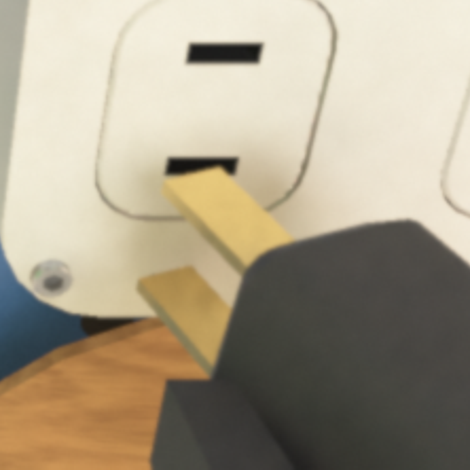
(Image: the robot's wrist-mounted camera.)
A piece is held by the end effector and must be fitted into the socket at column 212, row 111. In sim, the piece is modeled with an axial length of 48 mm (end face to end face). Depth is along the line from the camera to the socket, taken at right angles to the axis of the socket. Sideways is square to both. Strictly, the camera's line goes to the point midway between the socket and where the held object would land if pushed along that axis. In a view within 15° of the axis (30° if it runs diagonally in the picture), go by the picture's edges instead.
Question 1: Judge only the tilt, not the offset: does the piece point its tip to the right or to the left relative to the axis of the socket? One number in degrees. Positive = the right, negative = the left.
-12
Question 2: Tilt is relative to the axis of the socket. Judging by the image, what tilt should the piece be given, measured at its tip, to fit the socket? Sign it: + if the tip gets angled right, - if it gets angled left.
12°
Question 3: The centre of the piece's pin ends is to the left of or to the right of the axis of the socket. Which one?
left
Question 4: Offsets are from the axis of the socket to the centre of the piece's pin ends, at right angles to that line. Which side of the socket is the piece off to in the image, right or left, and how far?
Left, 8.9 mm
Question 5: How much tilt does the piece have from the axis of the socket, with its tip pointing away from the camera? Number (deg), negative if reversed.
-15
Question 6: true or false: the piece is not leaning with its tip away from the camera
true
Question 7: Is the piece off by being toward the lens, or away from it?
Away from the lens, 8.1 mm.
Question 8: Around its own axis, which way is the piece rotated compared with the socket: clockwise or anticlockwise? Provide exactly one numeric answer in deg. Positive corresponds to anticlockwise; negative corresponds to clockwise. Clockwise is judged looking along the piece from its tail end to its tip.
0
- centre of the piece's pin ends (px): [174, 227]
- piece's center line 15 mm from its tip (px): [280, 341]
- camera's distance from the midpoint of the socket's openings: 12.5 cm
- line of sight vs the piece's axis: 57 deg
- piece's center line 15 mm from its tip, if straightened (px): [233, 335]
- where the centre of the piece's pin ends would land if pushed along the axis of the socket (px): [165, 210]
